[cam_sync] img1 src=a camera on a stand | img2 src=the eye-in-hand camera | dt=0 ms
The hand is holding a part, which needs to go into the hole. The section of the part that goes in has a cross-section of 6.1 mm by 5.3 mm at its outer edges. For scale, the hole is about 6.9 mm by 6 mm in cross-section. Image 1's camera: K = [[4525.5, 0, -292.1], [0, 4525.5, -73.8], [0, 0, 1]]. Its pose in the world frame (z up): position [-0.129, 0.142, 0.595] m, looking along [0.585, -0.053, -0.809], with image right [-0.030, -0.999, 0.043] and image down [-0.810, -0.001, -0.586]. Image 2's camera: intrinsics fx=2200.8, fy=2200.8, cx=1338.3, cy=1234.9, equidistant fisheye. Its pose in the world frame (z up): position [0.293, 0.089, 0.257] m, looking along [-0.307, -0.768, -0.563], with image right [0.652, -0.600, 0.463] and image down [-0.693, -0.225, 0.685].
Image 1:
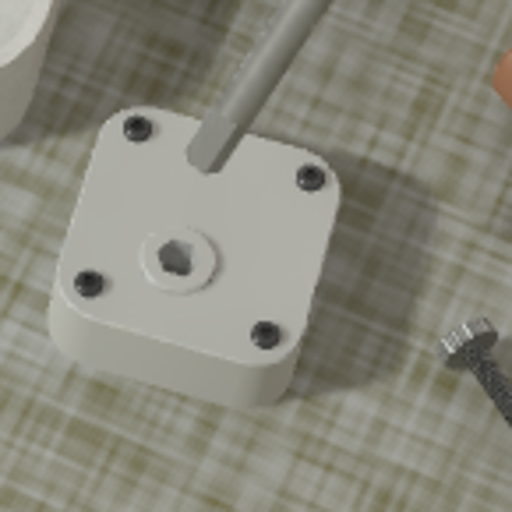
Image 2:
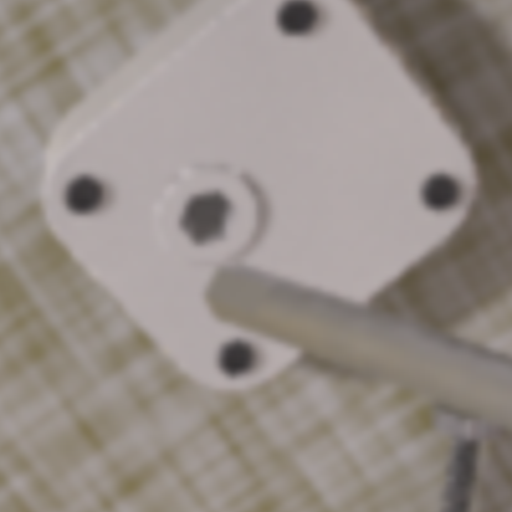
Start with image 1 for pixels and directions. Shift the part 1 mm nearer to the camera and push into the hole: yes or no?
No. Tilt the part's back end 17° to the left and 27° nearer to the camera, pivoting on its tip. Roll it 15° anticlockwise, as seen from its back end. Then make that move, and slide it straight in.
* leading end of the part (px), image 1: [200, 163]
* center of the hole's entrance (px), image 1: [178, 257]
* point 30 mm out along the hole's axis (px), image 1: [204, 149]
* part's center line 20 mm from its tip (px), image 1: [267, 61]
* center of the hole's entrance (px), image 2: [208, 217]
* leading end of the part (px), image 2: [225, 290]
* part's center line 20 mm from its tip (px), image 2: [343, 332]
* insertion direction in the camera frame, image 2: [-0.46, -0.68, 0.56]
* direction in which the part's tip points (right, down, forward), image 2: [-0.85, -0.45, 0.27]
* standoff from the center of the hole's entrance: 25 mm
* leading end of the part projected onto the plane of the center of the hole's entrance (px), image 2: [213, 212]
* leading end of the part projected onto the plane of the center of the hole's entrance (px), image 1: [179, 253]
